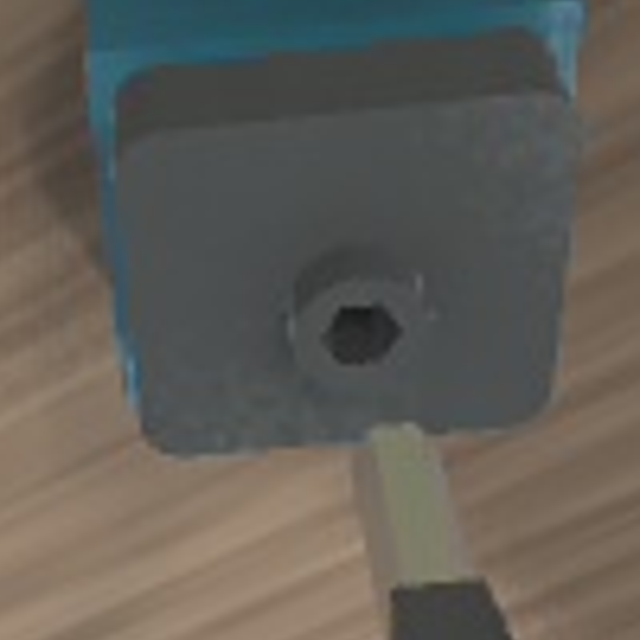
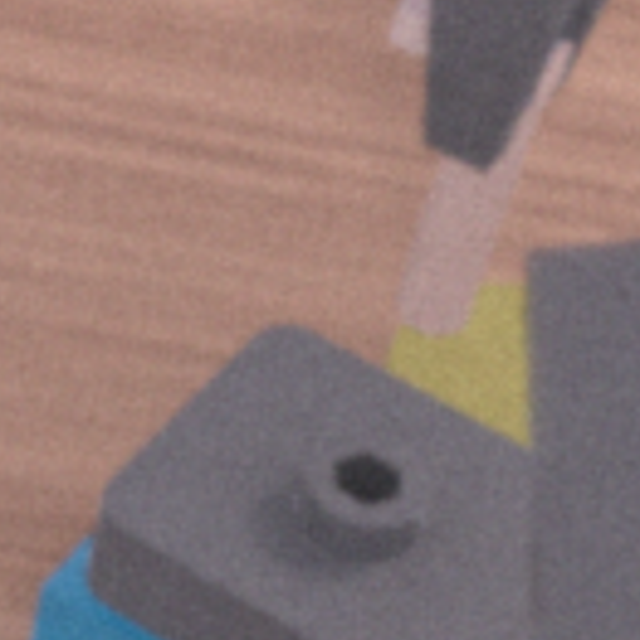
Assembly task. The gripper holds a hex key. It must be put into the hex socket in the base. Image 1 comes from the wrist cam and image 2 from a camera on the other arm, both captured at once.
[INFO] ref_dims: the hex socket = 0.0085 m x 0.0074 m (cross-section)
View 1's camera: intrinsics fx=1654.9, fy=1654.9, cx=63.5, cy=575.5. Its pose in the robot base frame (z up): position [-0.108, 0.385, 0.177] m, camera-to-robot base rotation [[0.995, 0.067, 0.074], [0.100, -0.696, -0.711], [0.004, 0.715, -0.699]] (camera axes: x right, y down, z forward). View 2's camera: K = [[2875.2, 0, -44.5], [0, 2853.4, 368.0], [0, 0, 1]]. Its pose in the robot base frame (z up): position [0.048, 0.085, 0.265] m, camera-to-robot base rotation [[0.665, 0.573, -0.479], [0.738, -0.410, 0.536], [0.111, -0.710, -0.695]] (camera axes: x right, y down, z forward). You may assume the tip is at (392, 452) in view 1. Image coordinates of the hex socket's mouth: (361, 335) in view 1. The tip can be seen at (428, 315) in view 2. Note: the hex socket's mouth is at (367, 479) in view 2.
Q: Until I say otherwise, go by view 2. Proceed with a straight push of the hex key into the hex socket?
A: Not yet. Swing the hex key's back end 3° toward the camera, pivoting on its tip. Shift the hex key 1.0 mm left and 3.6 mm toward the camera. Then guide it straight in.
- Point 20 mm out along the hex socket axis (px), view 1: (388, 464)
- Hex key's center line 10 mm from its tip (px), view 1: (408, 523)
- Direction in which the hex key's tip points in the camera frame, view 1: [0.00, -0.68, 0.74]
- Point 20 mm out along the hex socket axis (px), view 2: (407, 350)
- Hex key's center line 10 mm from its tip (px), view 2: (453, 243)
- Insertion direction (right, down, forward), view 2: [-0.11, 0.71, 0.70]
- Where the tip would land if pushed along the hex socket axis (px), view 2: (383, 460)
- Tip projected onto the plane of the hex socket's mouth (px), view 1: (360, 306)
